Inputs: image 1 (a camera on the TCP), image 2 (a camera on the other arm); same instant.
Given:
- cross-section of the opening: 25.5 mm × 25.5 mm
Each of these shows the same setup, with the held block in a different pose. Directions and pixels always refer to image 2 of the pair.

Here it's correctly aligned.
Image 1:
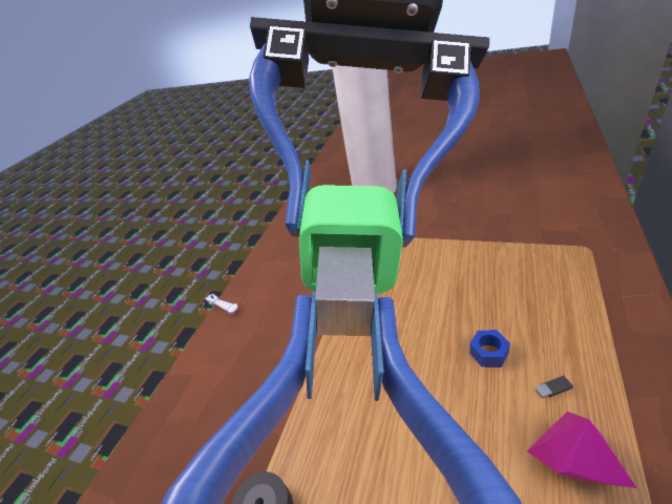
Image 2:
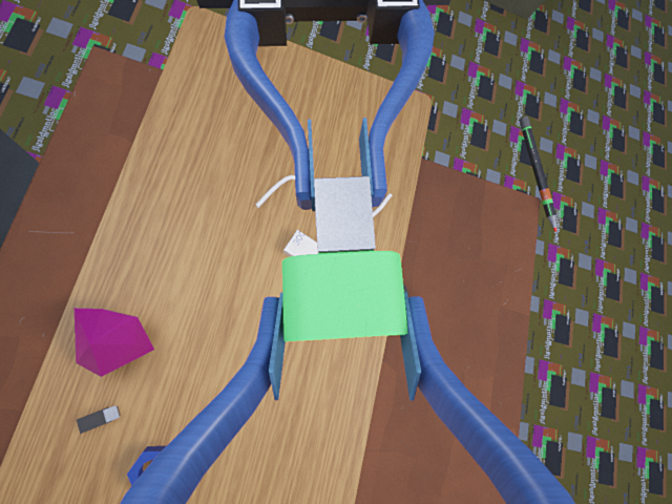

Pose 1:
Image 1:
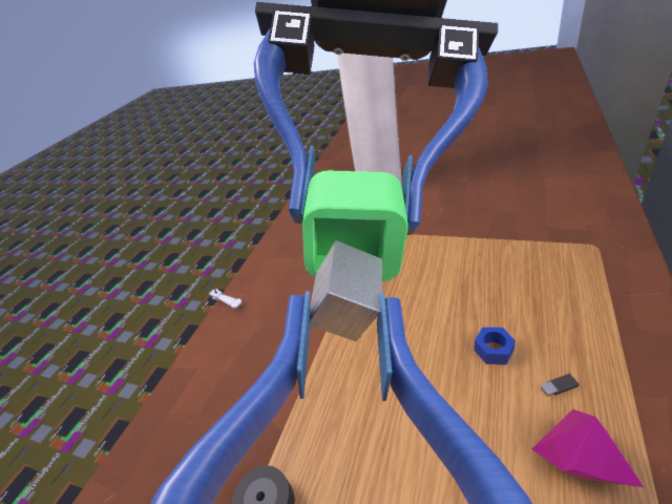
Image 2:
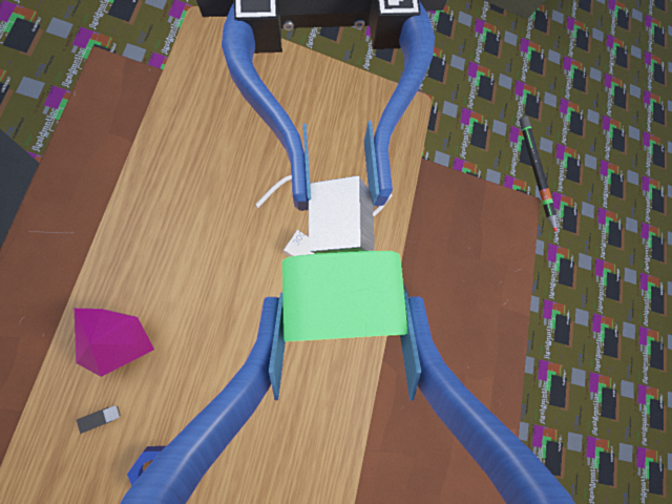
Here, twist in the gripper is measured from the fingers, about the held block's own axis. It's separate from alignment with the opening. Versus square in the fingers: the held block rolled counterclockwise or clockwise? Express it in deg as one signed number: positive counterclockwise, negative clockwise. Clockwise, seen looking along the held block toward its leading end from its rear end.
-23

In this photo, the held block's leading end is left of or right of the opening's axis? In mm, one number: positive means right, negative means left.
-1

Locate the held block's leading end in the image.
(343, 254)

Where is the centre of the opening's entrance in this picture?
(345, 263)

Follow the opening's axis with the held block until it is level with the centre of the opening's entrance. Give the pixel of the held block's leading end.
(343, 266)

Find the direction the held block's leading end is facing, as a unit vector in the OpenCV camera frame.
[0.01, 0.98, -0.22]
